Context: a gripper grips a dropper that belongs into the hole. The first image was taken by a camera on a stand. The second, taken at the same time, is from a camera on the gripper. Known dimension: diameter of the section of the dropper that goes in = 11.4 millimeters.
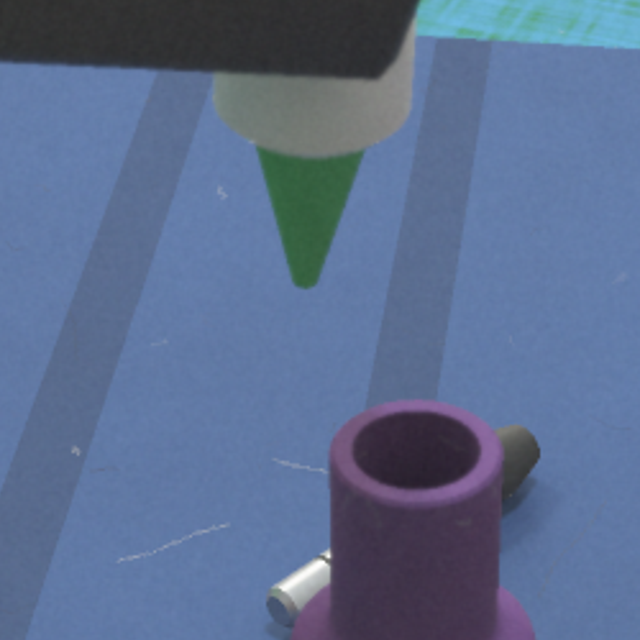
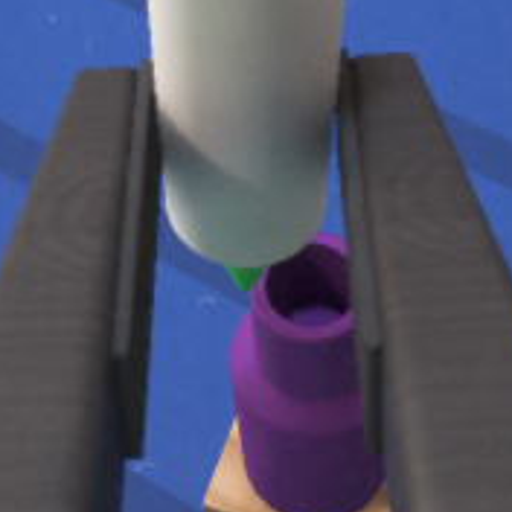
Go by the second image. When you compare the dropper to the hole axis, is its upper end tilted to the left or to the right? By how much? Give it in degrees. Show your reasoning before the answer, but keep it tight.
Leading end at (246, 282)
50 mm back along its center line: (245, 16)
If it were straight, that would be at (218, 28)
The difference has a component of 27.6 px to the right
At about 11.35 px/mm, that's 27.6 / 11.35 = 2.4 mm
Its upper end leans asin(2.4 / 50) = 3° that way, so its leading end points to the left
Final answer: right, 3°

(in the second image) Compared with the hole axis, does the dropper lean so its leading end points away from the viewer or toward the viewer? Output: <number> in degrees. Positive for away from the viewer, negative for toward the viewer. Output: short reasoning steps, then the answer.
Leading end at (246, 282)
50 mm back along its center line: (245, 16)
If it were straight, that would be at (218, 28)
The difference has a component of 10.1 px away from the viewer
At about 9.12 px/mm, that's 10.1 / 9.12 = 1.1 mm
Its upper end leans asin(1.1 / 50) = 1° that way, so its leading end points toward the viewer
Final answer: -1

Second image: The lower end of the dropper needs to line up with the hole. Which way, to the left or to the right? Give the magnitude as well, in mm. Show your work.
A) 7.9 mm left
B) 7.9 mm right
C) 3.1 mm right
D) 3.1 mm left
Leading end at (246, 282), hole at (311, 284)
Gap along the axis ≈ 16.2 mm
Pushed straight in, it lands at (252, 340)
Its miss has a component of 62.4 px to the left
Scale that way ≈ 7.9 px/mm
Offset = 62.4 / 7.9 = 7.9 mm
Final answer: B

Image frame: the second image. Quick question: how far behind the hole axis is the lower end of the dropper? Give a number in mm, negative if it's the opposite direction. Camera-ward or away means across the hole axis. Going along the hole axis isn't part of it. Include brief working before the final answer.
The second image: leading end at (246, 282), hole at (311, 284)
The first image: leading end at (305, 281), hole at (416, 449)
Let g be the gap along the axis, d the offset away from the second image's camera, and s the offset to the right in the second image
s ≈ -7.9 mm
In the second image it looks 0.3 mm out along the axis: 0.44 g + 0.89 d + 0.04 s = 0.3
In the first image it looks 14.9 mm out along the axis: 0.79 g + 0.3 d - 0.53 s = 14.9
Solving: g = 16.4 mm, d = -7.4 mm
Final answer: -7.4
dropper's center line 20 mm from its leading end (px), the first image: (312, 92)
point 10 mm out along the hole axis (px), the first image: (417, 361)
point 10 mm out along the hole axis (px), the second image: (310, 247)
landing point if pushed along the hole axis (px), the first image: (306, 426)

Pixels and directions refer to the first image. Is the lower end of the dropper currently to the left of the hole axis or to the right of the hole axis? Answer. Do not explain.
left

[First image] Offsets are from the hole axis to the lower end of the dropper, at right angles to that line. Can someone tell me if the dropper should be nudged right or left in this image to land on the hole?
It should be nudged right.

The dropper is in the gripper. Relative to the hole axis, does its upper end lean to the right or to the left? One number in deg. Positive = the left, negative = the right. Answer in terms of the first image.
-2
